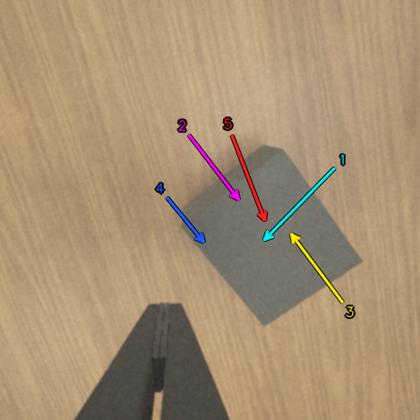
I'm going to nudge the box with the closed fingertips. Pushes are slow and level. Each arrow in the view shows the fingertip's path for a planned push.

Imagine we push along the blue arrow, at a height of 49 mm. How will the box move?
It slides, and turns counterclockwise by about 15° (seen from above).
